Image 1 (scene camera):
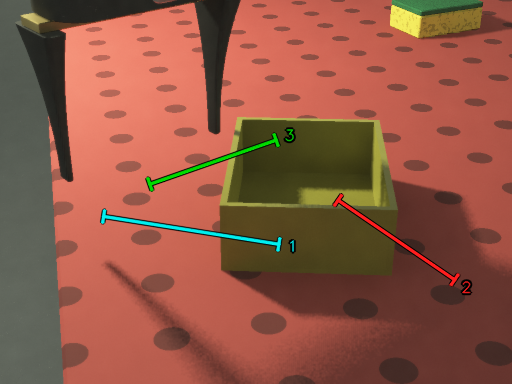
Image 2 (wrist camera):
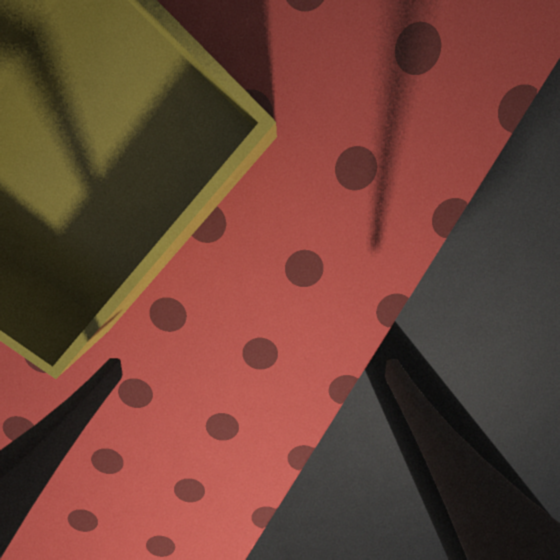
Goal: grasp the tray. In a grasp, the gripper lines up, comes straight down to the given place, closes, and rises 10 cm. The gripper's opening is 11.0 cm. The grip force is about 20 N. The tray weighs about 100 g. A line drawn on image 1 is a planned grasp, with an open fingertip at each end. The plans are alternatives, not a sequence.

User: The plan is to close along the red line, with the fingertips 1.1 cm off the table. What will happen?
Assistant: It swings in the fingers, since they grip too far from its center of mass.

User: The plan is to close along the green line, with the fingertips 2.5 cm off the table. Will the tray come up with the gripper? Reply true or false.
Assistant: false
